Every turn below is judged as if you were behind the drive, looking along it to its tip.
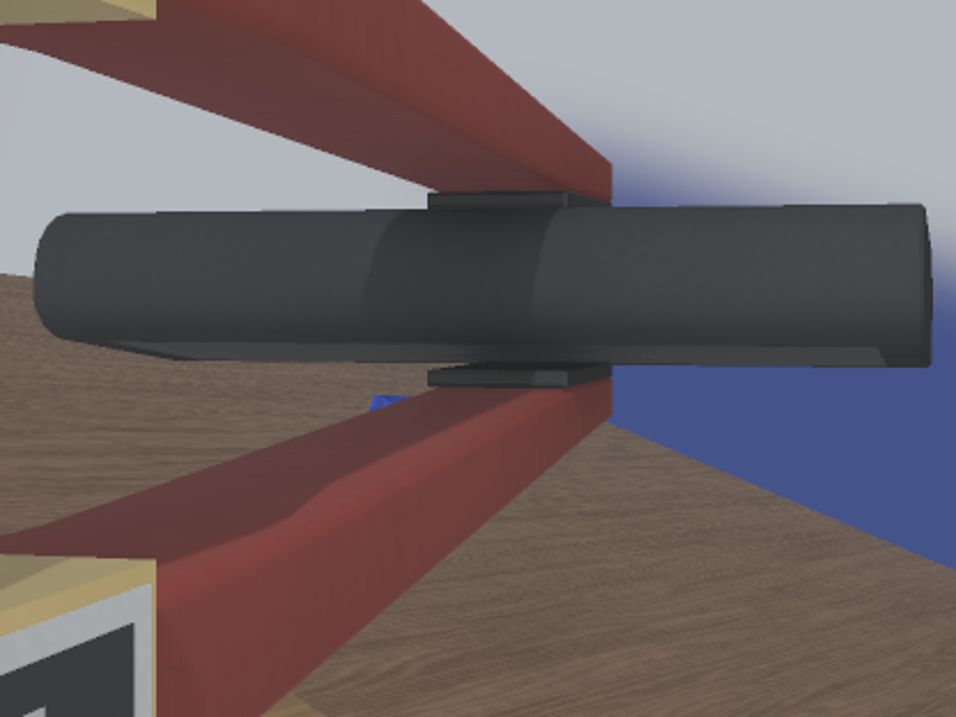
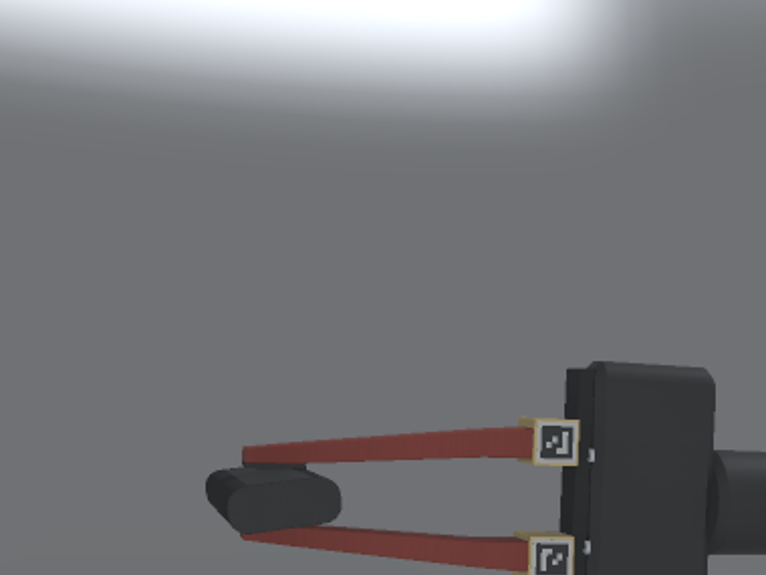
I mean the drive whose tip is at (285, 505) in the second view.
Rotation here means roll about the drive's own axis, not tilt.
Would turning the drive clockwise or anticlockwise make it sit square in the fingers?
Anticlockwise
